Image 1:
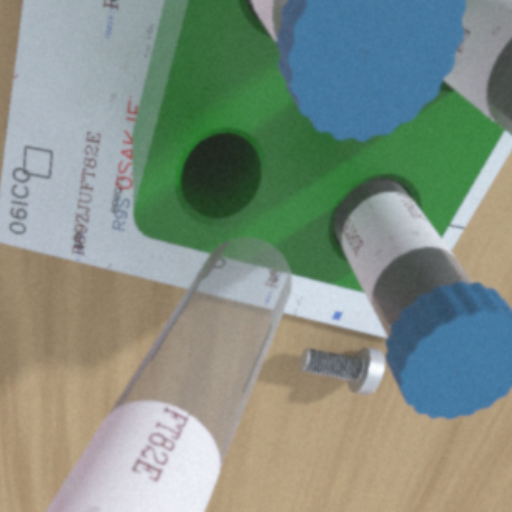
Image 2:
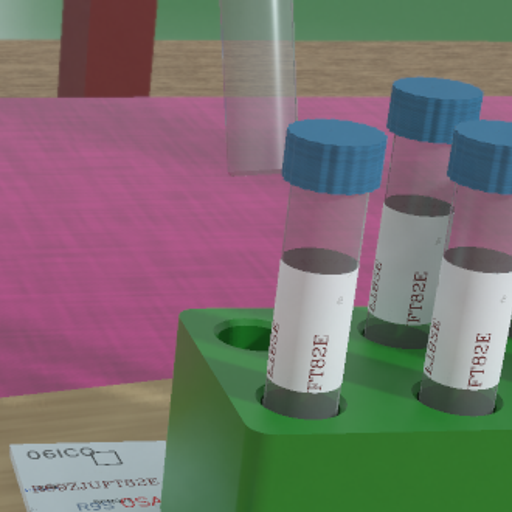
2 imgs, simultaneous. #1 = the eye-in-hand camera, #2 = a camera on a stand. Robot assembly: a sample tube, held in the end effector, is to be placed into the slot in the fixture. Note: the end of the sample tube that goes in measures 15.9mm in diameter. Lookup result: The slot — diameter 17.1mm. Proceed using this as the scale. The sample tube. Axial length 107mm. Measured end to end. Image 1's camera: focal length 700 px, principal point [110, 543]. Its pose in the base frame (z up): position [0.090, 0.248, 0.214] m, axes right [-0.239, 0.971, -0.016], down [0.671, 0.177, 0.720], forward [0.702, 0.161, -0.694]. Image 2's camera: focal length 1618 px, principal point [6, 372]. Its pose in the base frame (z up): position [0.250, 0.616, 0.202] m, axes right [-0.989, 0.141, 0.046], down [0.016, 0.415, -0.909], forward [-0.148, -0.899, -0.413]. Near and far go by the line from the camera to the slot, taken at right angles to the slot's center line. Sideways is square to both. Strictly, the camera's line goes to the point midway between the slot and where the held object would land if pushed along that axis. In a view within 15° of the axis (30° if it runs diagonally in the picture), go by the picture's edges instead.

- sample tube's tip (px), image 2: [263, 174]
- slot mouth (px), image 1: [221, 179]

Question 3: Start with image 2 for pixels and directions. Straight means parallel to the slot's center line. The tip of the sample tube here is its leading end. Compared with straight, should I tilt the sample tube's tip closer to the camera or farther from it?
Farther from the camera.

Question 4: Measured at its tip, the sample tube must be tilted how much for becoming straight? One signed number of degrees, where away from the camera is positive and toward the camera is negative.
+17°
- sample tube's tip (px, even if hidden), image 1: [246, 281]
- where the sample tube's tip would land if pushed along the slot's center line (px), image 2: [244, 337]

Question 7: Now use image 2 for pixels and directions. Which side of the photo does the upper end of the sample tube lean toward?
The left.

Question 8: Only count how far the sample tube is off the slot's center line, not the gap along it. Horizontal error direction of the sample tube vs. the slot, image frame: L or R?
L

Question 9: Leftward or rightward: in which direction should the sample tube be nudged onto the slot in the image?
Rightward
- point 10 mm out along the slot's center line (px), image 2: [259, 294]
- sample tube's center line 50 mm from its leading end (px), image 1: [163, 443]

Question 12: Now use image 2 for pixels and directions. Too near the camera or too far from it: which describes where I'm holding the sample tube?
Too near the camera.

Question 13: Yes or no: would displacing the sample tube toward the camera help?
No
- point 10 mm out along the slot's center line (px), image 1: [226, 197]
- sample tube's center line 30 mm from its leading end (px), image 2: [257, 37]
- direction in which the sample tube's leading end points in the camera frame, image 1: [0.34, -0.66, 0.67]
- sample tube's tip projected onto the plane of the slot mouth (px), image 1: [224, 196]
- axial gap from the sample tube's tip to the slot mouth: 39.6 mm
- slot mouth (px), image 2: [255, 334]
